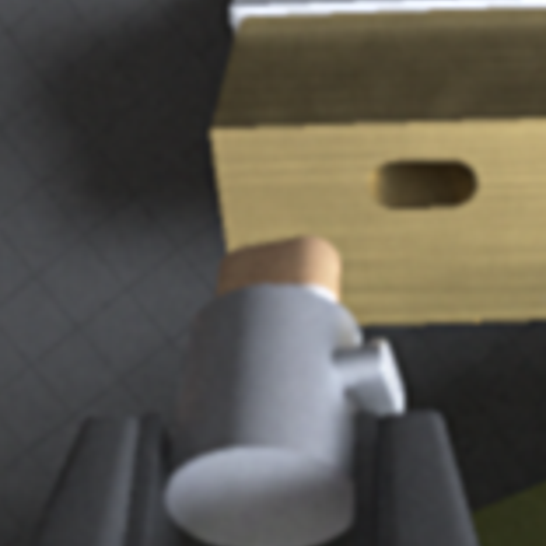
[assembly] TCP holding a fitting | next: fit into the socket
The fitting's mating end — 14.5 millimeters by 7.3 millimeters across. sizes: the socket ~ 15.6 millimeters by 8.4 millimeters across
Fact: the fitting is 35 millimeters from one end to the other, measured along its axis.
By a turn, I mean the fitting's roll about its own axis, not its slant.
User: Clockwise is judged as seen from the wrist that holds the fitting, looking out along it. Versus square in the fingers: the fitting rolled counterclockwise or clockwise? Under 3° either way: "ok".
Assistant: counterclockwise
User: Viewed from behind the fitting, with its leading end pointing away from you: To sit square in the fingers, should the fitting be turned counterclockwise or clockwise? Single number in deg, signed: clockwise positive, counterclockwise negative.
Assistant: +10.4
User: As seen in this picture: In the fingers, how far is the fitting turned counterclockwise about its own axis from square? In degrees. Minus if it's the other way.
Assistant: +10.4
